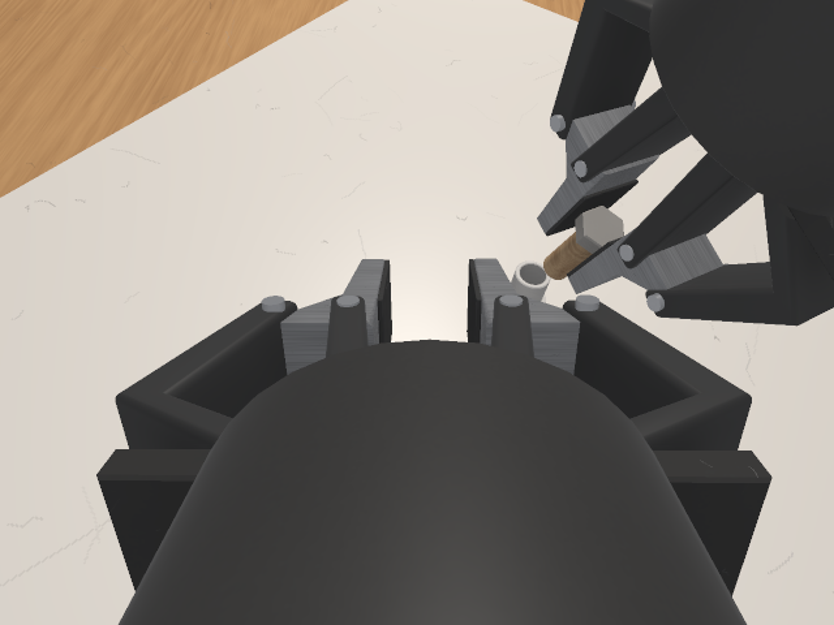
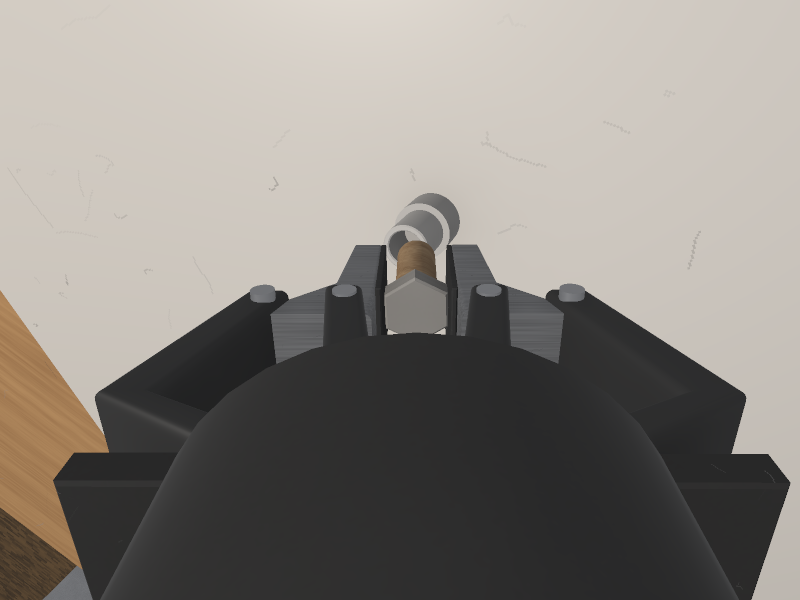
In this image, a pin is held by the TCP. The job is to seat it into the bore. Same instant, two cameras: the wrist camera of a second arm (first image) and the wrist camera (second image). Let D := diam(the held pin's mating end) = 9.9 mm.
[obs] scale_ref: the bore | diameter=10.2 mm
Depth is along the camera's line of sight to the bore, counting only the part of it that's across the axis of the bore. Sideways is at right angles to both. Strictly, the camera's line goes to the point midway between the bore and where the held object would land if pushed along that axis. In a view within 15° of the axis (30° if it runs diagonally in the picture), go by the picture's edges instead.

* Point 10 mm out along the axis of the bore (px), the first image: (540, 256)
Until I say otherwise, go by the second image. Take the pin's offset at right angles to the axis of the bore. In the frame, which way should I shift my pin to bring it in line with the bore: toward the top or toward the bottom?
bottom
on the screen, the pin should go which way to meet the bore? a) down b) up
a
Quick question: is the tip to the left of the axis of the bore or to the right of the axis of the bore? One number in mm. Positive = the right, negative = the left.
6
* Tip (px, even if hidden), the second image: (416, 255)
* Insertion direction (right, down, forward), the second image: [0.35, -0.42, 0.84]
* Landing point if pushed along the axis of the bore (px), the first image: (547, 284)
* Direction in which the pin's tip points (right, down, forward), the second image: [0.02, -0.44, 0.90]
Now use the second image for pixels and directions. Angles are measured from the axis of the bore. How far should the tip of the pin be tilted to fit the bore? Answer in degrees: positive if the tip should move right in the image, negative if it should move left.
+19.3°
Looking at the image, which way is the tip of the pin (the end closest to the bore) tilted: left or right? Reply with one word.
left
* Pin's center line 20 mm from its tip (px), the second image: (416, 286)
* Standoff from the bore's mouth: 9 mm
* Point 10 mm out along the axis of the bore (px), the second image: (392, 261)
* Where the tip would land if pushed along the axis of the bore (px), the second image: (427, 244)
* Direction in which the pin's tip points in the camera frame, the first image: [-0.24, 0.31, 0.92]
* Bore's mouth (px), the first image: (533, 273)
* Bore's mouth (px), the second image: (405, 248)
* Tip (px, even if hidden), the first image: (554, 268)
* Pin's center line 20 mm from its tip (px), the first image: (582, 245)
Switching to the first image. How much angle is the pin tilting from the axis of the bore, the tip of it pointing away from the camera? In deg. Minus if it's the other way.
11.7
